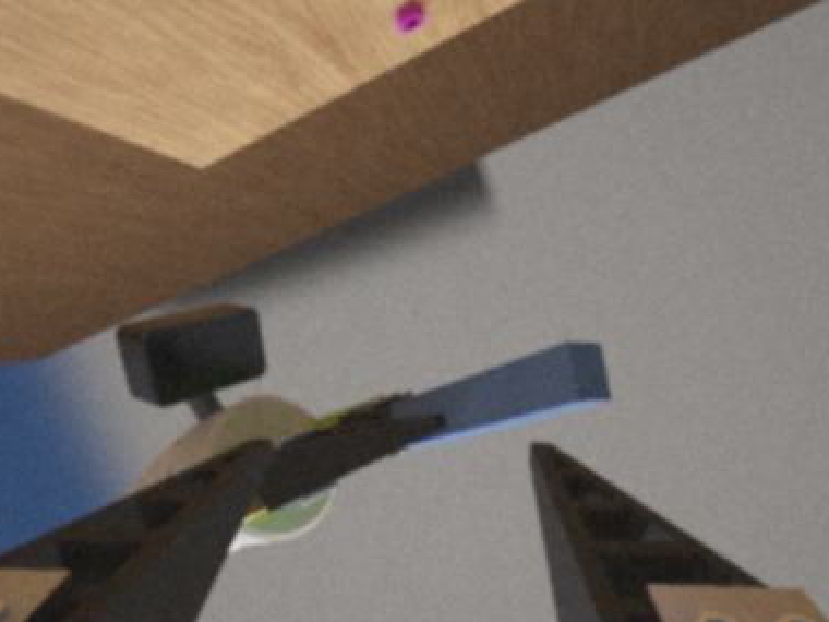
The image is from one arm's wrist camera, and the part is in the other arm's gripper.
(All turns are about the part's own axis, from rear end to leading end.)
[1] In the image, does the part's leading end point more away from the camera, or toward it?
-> toward

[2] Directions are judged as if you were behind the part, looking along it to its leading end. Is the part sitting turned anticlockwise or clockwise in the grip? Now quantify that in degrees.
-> anticlockwise, 16°

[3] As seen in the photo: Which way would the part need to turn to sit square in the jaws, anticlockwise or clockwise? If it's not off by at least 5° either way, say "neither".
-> anticlockwise

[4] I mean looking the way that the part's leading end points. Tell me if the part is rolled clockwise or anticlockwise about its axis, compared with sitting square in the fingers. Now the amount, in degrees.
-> anticlockwise, 16°

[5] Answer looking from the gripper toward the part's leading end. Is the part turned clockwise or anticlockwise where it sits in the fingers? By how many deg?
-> anticlockwise, 16°
